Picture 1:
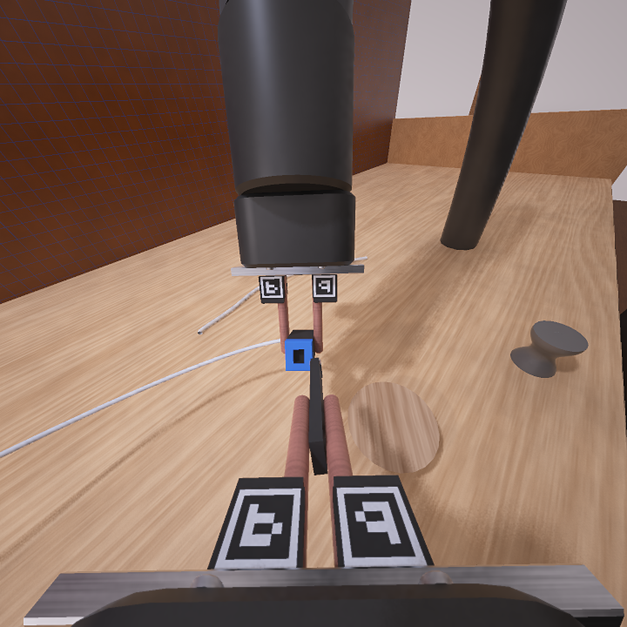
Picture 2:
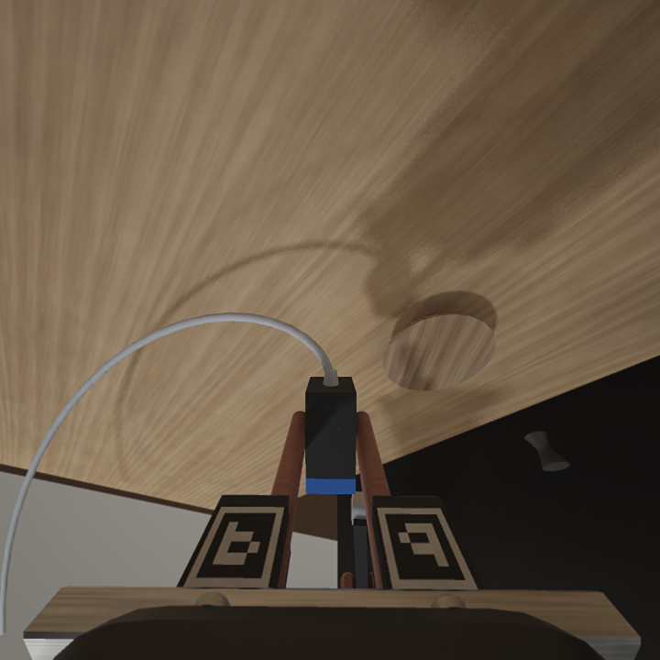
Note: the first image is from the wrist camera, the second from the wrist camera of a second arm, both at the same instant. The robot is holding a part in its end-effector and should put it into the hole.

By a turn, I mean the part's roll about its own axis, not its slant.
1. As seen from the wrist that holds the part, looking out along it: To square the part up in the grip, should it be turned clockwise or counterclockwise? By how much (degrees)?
Clockwise, 6°
